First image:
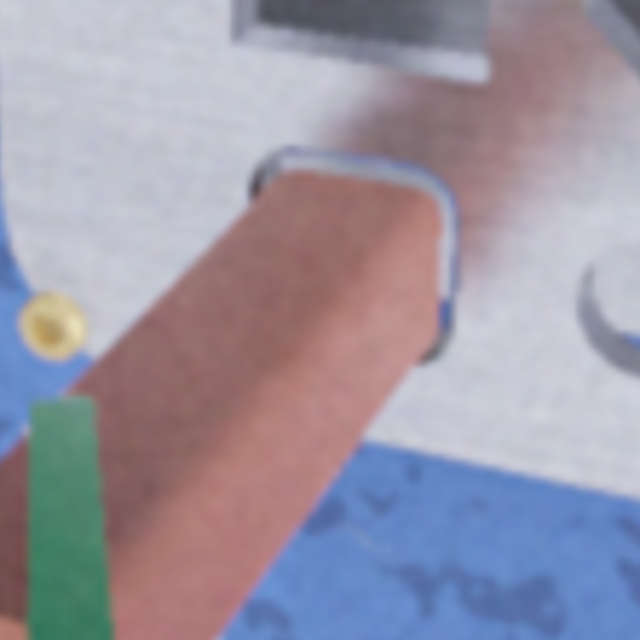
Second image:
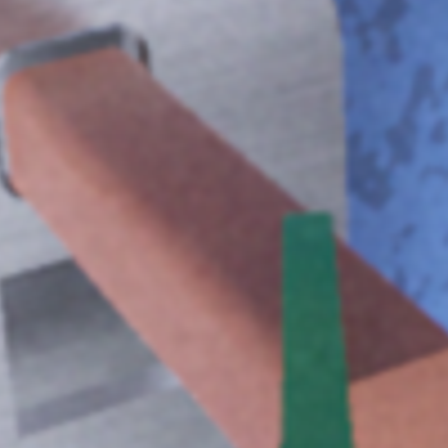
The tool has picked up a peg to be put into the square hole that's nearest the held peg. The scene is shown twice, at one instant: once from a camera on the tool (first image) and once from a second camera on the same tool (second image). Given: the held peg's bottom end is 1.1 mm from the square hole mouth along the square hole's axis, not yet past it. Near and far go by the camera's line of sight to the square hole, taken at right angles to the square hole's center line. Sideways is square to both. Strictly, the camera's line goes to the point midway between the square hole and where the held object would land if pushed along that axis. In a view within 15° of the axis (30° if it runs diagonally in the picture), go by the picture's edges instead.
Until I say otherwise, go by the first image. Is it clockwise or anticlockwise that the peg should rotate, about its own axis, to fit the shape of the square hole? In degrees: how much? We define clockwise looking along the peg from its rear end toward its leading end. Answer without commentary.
0°
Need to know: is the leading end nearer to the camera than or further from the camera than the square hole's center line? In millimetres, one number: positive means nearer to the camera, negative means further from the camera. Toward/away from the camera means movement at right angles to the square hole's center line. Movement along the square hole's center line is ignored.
+0.8
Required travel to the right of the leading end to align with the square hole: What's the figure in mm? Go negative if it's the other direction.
-0.3
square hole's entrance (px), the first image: (350, 257)
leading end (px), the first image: (354, 259)
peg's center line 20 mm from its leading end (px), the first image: (263, 367)
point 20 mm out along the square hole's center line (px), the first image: (259, 364)
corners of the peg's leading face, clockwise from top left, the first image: (270, 162), (444, 190), (437, 356), (269, 323)
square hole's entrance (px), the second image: (74, 112)
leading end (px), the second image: (72, 122)
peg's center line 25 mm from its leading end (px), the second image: (171, 221)
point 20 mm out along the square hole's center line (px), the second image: (151, 188)
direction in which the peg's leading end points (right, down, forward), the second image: [-0.49, -0.36, 0.80]
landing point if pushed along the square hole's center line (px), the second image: (68, 118)
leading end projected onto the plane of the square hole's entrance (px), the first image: (358, 254)
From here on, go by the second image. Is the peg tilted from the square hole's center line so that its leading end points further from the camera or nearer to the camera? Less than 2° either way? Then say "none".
none
